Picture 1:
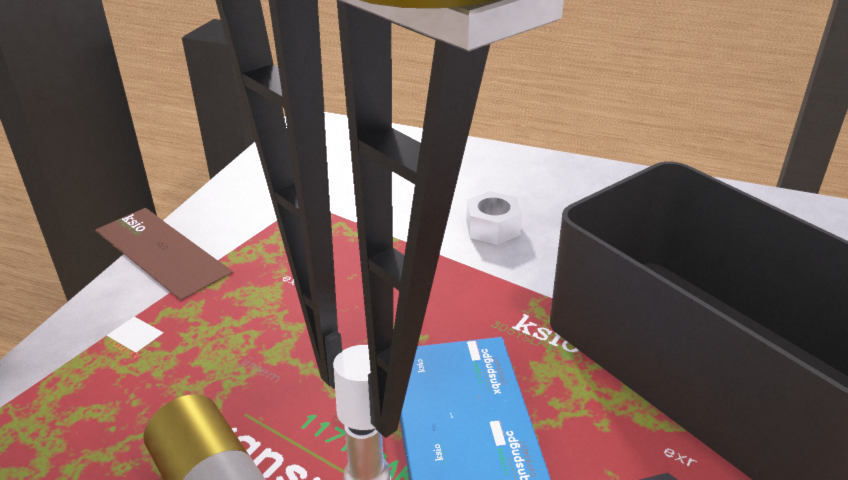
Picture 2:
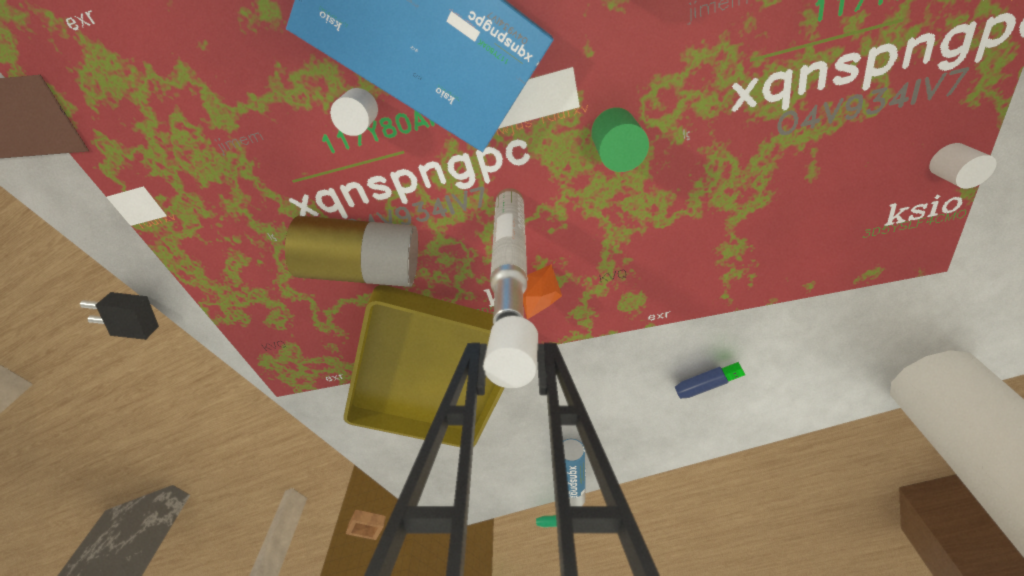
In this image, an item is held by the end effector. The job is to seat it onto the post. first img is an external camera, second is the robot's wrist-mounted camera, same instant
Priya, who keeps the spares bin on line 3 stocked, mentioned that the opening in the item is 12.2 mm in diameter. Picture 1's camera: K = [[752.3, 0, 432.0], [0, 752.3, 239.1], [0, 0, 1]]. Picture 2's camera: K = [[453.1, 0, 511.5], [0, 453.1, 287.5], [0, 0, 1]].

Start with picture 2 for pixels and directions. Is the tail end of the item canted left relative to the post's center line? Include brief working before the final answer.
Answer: Leading end at (514, 335)
10 mm back along its center line: (511, 353)
If it were straight, that would be at (514, 355)
The difference has a component of 2.8 px left
At about 3.04 px/mm, that's 2.8 / 3.04 = 0.9 mm
Its tail end leans asin(0.9 / 10) = 5° that way, so its leading end points right
Answer: yes
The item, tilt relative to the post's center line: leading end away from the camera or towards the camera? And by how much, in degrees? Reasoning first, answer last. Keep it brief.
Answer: Leading end at (514, 335)
10 mm back along its center line: (511, 353)
If it were straight, that would be at (514, 355)
The difference has a component of 2.1 px towards the camera
At about 2.19 px/mm, that's 2.1 / 2.19 = 1.0 mm
Its tail end leans asin(1.0 / 10) = 6° that way, so its leading end points away from the camera
Answer: 6° away
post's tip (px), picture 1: (362, 423)
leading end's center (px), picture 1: (365, 411)
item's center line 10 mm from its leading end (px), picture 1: (364, 383)
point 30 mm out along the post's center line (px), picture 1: (356, 349)
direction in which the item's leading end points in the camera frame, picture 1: [-0.01, 0.88, 0.47]
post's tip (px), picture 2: (508, 321)
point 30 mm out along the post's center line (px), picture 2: (507, 385)
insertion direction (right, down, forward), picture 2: [0.00, -0.59, 0.81]
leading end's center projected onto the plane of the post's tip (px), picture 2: (514, 321)
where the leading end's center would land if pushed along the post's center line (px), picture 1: (366, 427)
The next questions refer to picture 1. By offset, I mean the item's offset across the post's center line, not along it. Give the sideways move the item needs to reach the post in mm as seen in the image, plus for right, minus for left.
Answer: -1.1 mm
